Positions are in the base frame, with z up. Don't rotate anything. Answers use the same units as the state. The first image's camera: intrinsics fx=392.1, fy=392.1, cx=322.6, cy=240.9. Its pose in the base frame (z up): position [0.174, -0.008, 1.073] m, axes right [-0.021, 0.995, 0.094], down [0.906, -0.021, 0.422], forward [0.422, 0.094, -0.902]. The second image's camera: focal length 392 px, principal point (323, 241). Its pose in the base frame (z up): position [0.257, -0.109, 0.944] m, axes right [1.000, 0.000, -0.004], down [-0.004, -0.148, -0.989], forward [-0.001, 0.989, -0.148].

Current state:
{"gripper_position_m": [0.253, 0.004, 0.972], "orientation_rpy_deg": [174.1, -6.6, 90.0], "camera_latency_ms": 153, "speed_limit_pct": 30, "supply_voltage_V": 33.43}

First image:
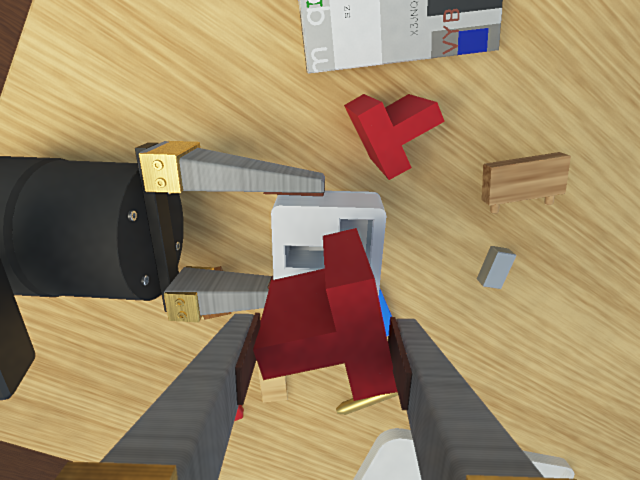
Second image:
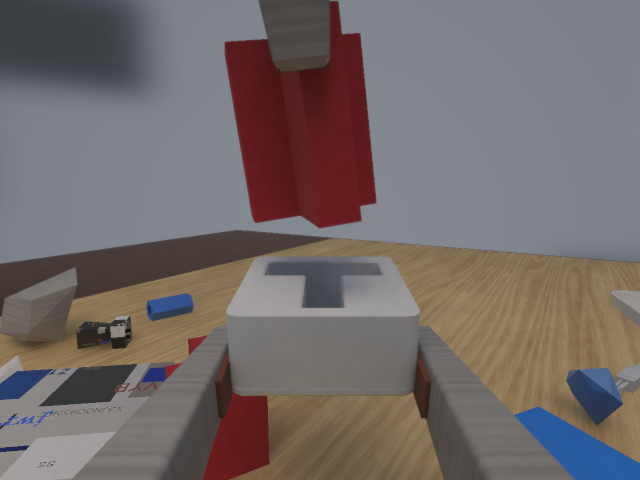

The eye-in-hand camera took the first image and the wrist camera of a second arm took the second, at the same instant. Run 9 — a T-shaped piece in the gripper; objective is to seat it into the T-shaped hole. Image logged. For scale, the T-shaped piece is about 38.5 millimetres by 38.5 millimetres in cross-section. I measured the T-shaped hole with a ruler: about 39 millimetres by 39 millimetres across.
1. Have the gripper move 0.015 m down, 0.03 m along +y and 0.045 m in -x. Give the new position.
[0.208, 0.034, 0.957]
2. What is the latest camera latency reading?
153 ms
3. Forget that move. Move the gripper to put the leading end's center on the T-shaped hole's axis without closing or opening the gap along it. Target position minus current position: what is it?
[0.000, 0.003, 0.000]
